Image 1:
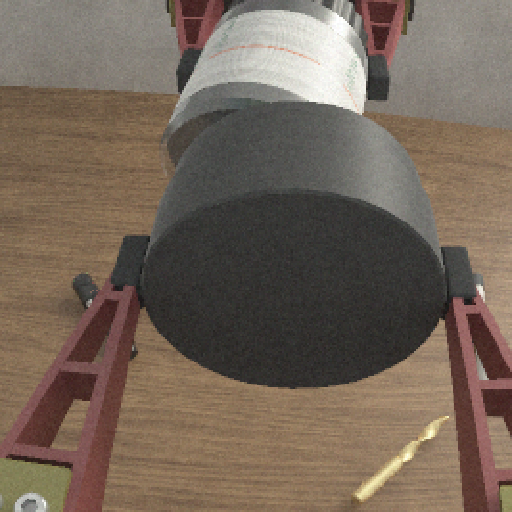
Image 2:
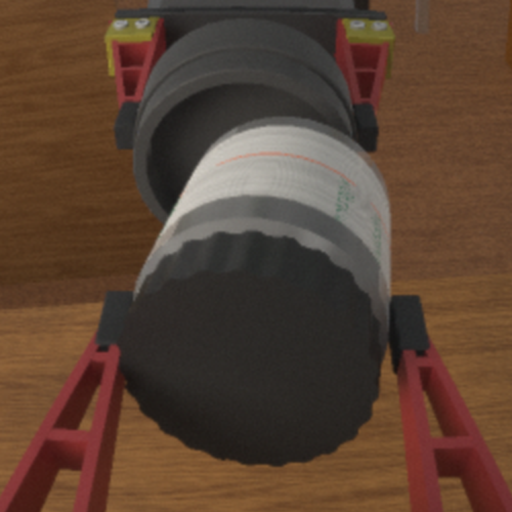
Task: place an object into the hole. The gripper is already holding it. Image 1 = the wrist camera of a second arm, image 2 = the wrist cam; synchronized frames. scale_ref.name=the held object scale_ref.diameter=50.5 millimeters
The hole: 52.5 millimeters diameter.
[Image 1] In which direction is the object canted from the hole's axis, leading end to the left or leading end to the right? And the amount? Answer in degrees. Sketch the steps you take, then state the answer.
Leading end at [251, 179]
50 mm back along its center line: [287, 64]
If it were straight, that would be at [263, 80]
The difference has a component of 22.9 px to the right
At about 3.2 px/mm, that's 22.9 / 3.2 = 7.2 mm
Its tail end leans asin(7.2 / 50) = 8° that way, so its leading end points to the left
Answer: Left, 8 deg
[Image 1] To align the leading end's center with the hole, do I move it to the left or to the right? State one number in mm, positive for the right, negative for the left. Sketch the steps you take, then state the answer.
Leading end at [251, 179], hole at [296, 206]
Gap along the axis ≈ 12.3 mm
Pushed straight in, it lands at [247, 211]
Its miss has a component of 48.8 px to the left
Scale that way ≈ 4.19 px/mm
Offset = 48.8 / 4.19 = 11.6 mm
Answer: 11.6
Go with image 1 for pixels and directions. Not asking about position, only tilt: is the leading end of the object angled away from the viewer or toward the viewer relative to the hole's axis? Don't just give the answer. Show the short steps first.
Leading end at [251, 179]
50 mm back along its center line: [287, 64]
If it were straight, that would be at [263, 80]
The difference has a component of 19.1 px toward the viewer
At about 2.75 px/mm, that's 19.1 / 2.75 = 6.9 mm
Its tail end leans asin(6.9 / 50) = 8° that way, so its leading end points away from the viewer
Answer: Away
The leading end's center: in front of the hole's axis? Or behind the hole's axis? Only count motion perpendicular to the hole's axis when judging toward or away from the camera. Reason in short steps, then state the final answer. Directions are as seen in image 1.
Image 1: leading end at [251, 179], hole at [296, 206]
Image 2: leading end at [289, 206], hole at [244, 171]
Let g be the gap along the axis, d the offset away from image 1's camera, and s the offset to the right in image 1
s ≈ -11.6 mm
In image 1 it looks 6.5 mm out along the axis: 0.67 g - 0.75 d - 0.04 s = 6.5
In image 2 it looks 8.4 mm out along the axis: 0.56 g + 0.82 d + 0.09 s = 8.4
Solving: g = 12.4 mm, d = 3.0 mm
Answer: Behind
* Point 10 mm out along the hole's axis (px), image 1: [297, 179]
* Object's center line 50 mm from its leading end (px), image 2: [257, 332]
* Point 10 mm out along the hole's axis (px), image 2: [243, 193]
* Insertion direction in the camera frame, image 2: [0.05, -0.72, 0.69]
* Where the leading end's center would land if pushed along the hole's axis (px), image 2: [288, 178]
